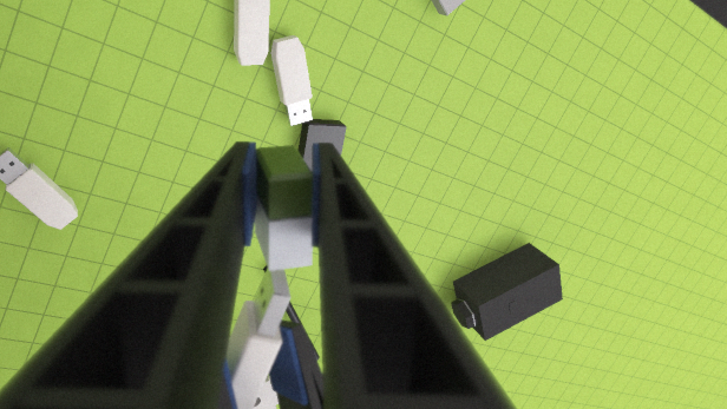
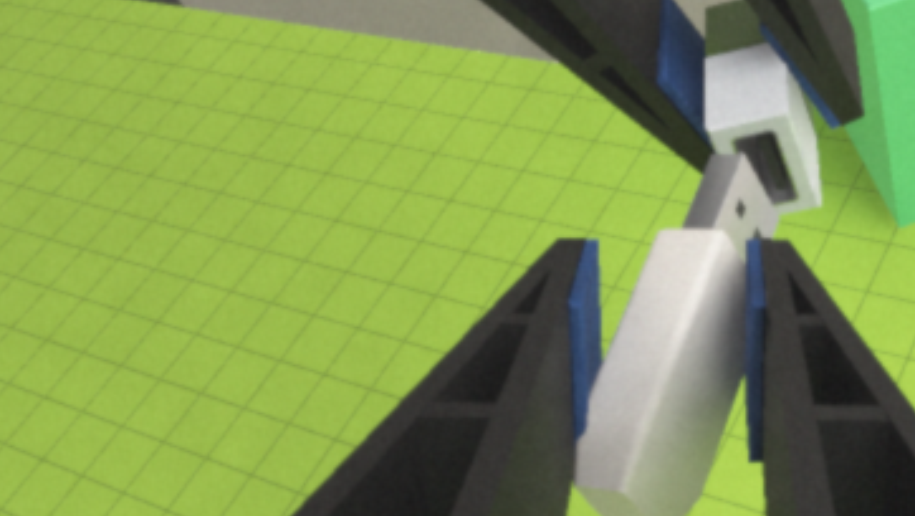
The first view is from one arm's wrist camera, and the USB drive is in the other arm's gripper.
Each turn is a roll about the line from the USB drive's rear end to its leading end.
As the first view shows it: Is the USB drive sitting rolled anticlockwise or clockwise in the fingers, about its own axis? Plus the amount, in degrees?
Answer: 24° clockwise

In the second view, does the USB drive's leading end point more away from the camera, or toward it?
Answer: away

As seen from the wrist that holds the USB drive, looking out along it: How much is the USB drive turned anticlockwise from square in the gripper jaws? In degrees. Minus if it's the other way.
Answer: 24

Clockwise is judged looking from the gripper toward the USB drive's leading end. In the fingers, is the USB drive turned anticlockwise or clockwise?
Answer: anticlockwise
